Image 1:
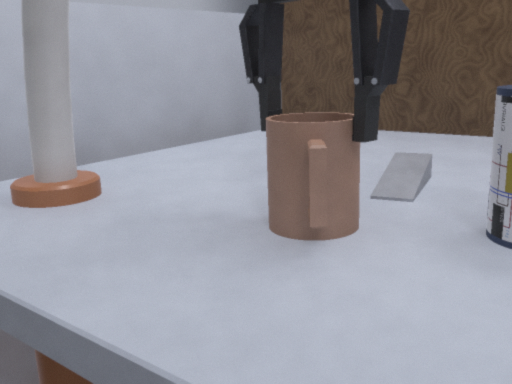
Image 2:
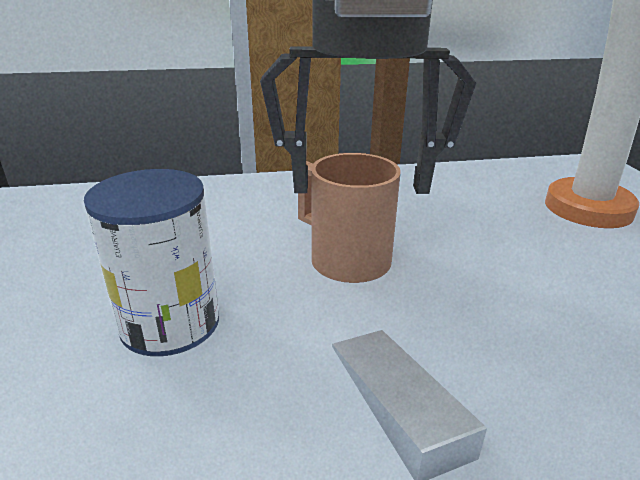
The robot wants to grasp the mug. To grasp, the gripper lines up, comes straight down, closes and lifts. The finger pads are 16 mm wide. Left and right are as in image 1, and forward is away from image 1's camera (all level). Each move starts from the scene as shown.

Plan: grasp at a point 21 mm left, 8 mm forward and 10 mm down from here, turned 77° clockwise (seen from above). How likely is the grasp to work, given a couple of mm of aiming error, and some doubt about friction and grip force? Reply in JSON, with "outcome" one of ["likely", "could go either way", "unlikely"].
{"outcome": "could go either way"}

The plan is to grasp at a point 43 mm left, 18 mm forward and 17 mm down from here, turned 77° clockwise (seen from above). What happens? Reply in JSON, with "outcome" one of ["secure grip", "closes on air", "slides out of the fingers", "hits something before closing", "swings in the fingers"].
{"outcome": "closes on air"}

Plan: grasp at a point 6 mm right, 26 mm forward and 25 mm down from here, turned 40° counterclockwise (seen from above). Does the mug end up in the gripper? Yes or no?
No

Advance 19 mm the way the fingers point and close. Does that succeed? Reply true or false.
true

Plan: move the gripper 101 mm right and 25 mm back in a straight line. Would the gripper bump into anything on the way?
Yes

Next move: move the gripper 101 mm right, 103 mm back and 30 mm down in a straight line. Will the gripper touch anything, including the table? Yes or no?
Yes
